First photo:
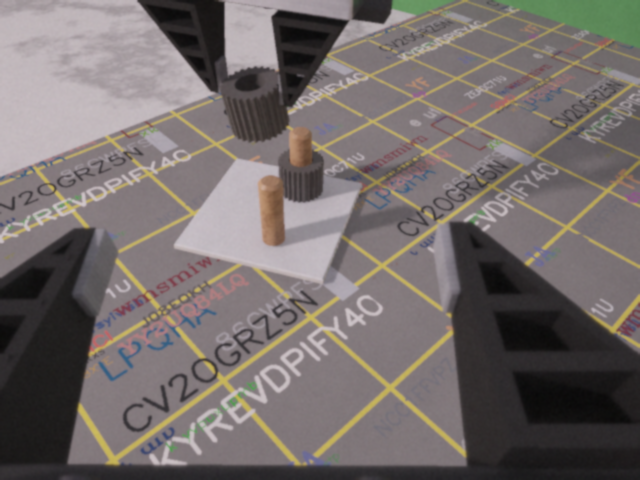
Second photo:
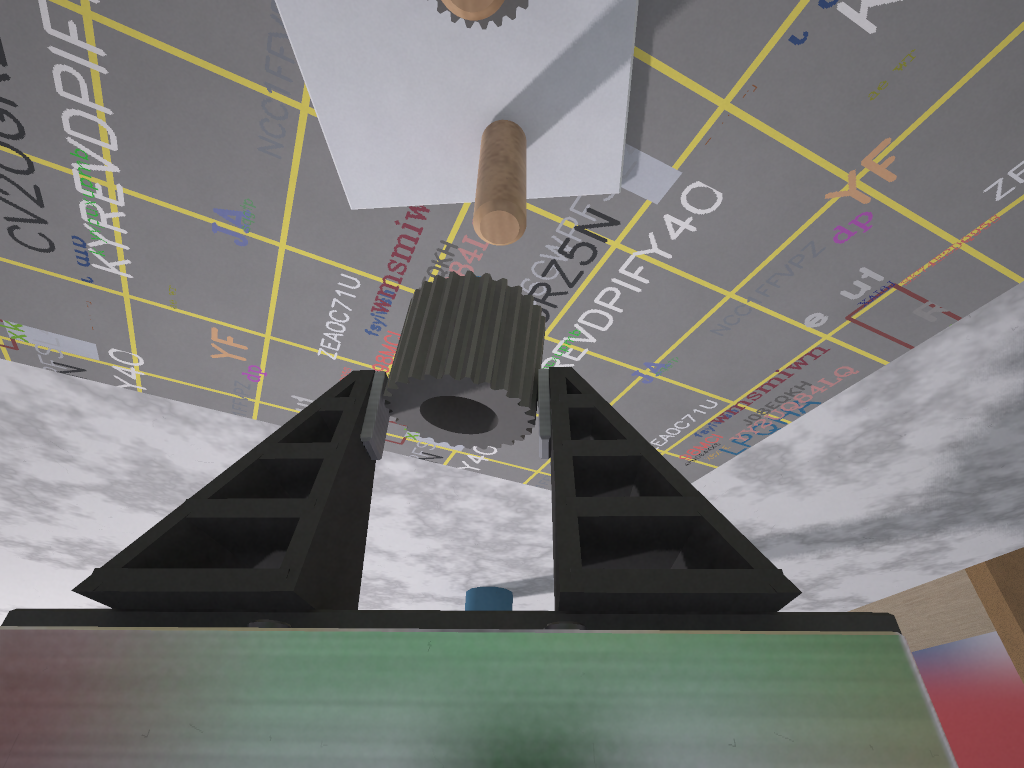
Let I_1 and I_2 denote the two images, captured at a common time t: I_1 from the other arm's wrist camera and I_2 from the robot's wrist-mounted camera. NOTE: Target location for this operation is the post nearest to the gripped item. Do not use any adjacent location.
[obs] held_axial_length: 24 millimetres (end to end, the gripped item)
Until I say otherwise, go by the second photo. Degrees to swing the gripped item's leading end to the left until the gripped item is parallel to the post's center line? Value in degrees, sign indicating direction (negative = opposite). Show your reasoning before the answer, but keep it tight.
Leading end at (477, 319)
20 mm back along its center line: (462, 400)
If it were straight, that would be at (472, 394)
The difference has a component of 9.7 px to the left
At about 5.25 px/mm, that's 9.7 / 5.25 = 1.8 mm
Its rear end leans asin(1.8 / 20) = 5° that way, so its leading end points to the right
Answer: 5

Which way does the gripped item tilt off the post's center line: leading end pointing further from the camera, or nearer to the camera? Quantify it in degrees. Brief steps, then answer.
If it were straight, the gripped item would be seen about 45° from end-on
It's seen about 52° from end-on
Its rear end leans 52 - 45 = 7° further from the camera, so its leading end points nearer to the camera
Answer: Nearer, 7 deg

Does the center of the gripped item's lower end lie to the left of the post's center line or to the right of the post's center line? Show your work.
Leading end at (477, 319), post at (499, 227)
Gap along the axis ≈ 33.0 mm
Pushed straight on, it lands at (485, 225)
Its miss has a component of 14.4 px to the left
Scale that way ≈ 3.97 px/mm
Offset = 14.4 / 3.97 = 3.6 mm
Answer: Left
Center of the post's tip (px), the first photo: (270, 180)
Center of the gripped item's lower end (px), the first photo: (260, 124)
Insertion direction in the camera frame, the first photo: [-0.02, 0.72, 0.69]
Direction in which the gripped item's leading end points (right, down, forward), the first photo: [0.12, 0.67, 0.73]
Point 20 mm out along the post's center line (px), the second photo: (496, 280)
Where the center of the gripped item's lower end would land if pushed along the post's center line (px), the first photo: (264, 178)

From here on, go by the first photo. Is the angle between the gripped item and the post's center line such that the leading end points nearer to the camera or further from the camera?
Further

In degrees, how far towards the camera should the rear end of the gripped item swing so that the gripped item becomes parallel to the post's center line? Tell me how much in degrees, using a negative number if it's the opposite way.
-3
